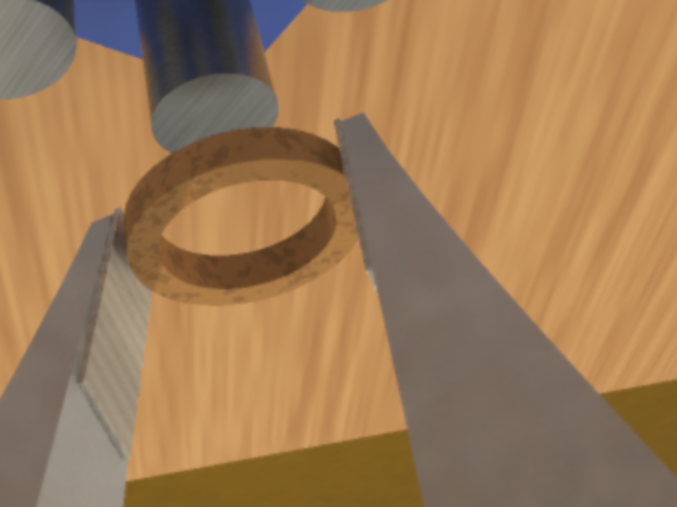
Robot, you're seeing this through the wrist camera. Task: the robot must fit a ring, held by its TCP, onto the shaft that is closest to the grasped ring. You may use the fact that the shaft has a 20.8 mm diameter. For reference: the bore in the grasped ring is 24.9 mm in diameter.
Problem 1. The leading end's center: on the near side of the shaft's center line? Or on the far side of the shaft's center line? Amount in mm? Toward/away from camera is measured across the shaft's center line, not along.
Near side, 4 mm
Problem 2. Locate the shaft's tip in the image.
(215, 118)
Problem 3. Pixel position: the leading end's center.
(241, 203)
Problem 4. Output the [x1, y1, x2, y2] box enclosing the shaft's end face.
[151, 73, 278, 160]
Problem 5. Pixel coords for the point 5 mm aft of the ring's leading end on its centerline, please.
(248, 234)
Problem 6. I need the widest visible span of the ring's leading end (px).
236 px
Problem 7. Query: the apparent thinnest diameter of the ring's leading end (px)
138 px
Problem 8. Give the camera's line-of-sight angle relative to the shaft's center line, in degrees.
51°
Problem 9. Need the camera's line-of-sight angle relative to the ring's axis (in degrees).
56°
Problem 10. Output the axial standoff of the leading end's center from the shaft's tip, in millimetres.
19 mm
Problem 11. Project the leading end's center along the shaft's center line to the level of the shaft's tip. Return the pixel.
(220, 101)
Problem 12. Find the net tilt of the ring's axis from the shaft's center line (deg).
0°
